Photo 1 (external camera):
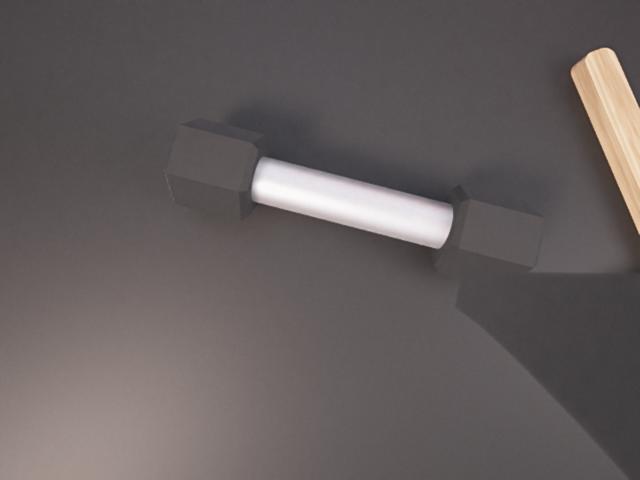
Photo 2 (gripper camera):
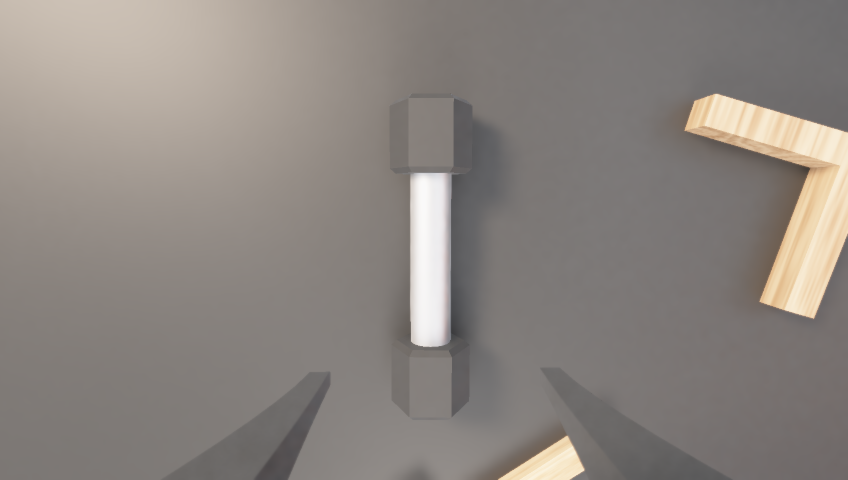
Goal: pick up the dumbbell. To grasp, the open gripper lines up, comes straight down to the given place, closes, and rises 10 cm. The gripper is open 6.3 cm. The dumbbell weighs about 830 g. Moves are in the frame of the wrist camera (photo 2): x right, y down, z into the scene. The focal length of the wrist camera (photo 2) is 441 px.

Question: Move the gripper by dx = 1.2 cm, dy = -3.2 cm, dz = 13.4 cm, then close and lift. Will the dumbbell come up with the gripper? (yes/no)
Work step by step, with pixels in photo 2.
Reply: Open fingertips: (397, 255) and (501, 253)
Their height above the table: 1.6 cm
Way in: clear.
The fingers overlap it by 1.7 cm from their tips.
Width at the pads: 2.3 cm
Once gripped, the pads press on it head-on.
Weight: about 830 g
Center of mass: (430, 258), 0.2 cm horizontally from the middle of where it's gripped
The pads can hold that.
Answer: yes

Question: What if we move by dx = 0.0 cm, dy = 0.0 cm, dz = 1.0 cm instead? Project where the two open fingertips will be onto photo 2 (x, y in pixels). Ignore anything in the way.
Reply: (336, 367) and (530, 364)

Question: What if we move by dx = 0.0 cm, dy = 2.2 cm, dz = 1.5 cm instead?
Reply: (339, 429) and (527, 426)
